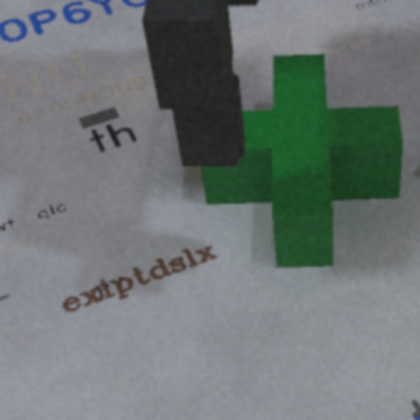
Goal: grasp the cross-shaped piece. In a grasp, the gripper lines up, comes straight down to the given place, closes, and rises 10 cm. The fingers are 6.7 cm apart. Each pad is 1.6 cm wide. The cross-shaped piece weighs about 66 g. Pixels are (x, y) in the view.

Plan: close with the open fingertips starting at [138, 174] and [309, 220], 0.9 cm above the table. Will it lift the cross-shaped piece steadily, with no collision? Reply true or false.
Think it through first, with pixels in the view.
Way in: a finger hits the cross-shaped piece at [300, 201].
Answer: false
